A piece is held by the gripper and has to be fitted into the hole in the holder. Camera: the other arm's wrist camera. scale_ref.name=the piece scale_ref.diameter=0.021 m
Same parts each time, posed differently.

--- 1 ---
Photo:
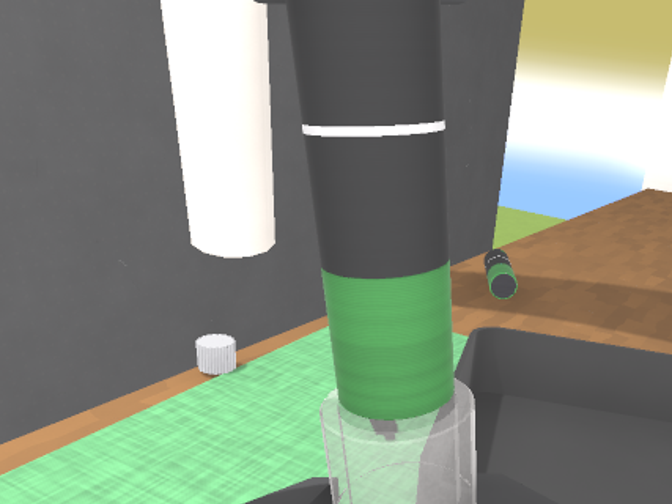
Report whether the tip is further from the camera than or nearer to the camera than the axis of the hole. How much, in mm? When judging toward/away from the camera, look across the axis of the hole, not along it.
0.0 mm
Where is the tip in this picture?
(397, 392)
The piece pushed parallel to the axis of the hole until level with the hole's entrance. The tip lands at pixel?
(397, 401)

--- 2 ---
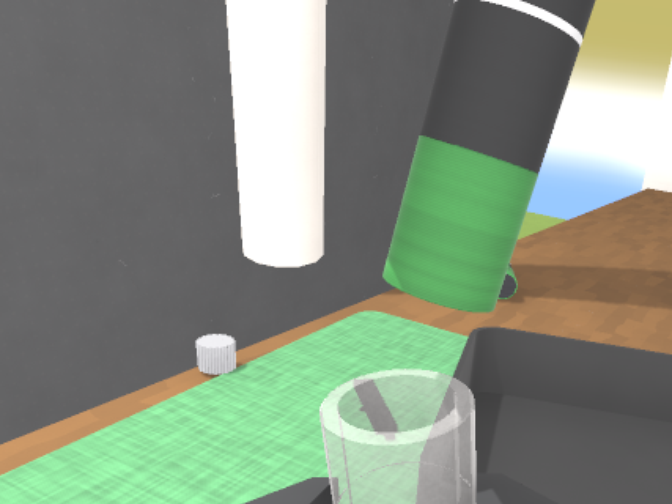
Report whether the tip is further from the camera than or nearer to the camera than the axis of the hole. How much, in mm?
Further, 6.5 mm
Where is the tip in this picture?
(438, 293)
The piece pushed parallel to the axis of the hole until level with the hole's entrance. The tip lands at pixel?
(442, 382)

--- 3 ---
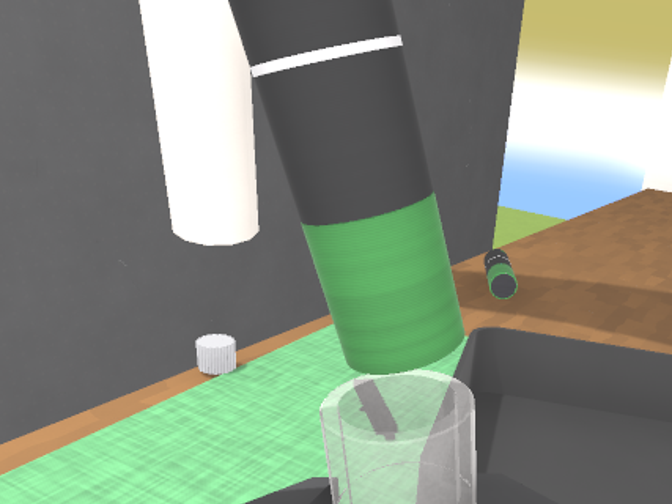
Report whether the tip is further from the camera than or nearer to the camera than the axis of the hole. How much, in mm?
Nearer, 1.8 mm
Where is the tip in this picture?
(406, 346)
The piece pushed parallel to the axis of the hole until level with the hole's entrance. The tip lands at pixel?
(410, 404)

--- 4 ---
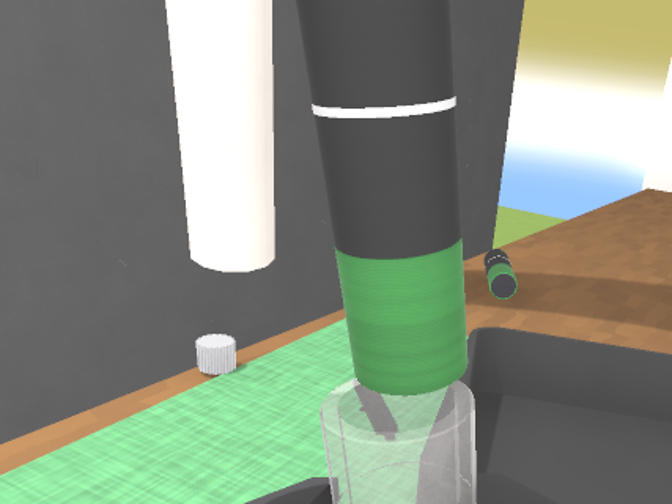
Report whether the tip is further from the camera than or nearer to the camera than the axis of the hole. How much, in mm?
Further, 3.8 mm
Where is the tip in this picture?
(411, 366)
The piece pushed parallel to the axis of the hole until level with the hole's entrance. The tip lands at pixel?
(413, 390)

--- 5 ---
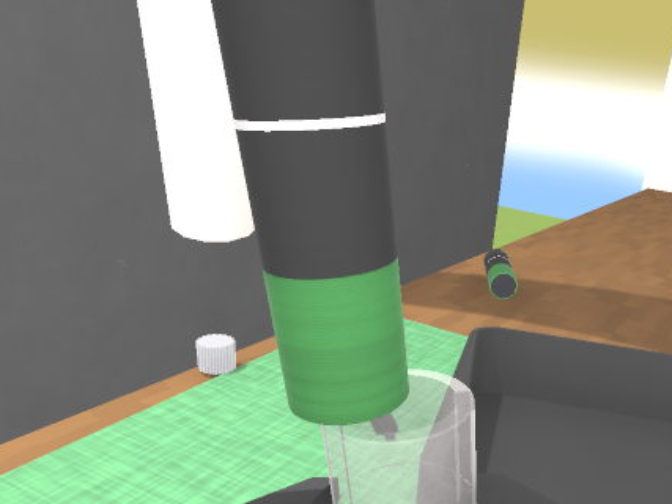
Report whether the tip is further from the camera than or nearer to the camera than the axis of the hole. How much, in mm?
Nearer, 1.7 mm
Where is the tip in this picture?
(350, 396)
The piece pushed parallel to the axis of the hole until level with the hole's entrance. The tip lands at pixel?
(351, 410)

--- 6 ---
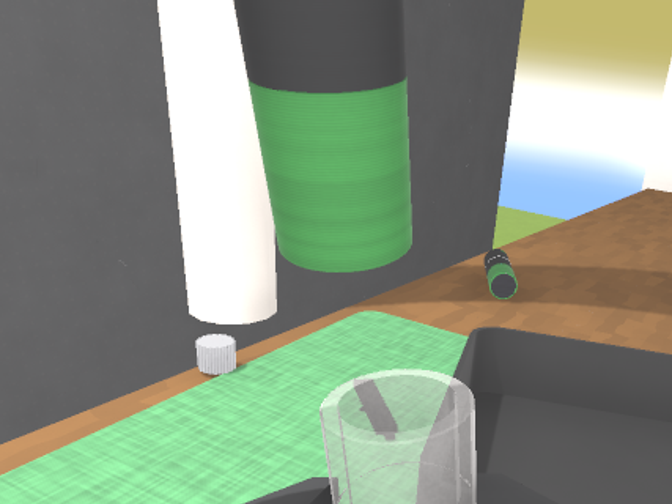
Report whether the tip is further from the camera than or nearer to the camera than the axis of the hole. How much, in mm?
Nearer, 0.2 mm
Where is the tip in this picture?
(346, 243)
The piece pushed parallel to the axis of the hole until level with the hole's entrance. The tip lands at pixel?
(364, 405)

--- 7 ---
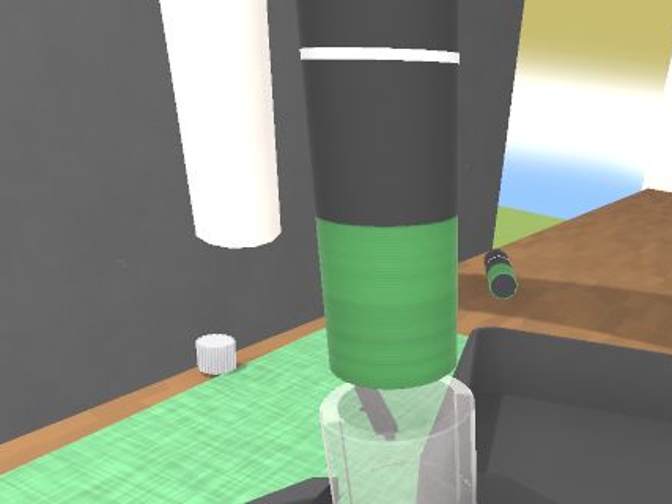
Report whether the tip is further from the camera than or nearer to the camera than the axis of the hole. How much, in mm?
Nearer, 6.3 mm
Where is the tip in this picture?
(394, 362)
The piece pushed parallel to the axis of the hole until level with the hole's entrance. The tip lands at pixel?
(398, 418)

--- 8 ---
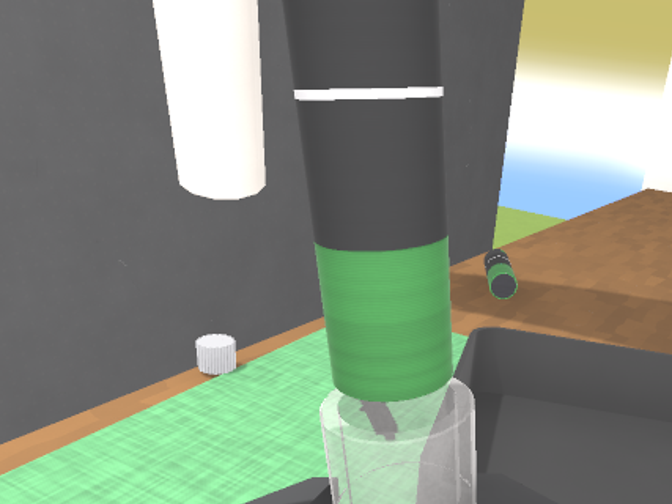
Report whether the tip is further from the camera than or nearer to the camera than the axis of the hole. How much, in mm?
Nearer, 2.0 mm
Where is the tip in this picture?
(393, 375)
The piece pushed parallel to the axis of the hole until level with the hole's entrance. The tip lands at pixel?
(396, 406)
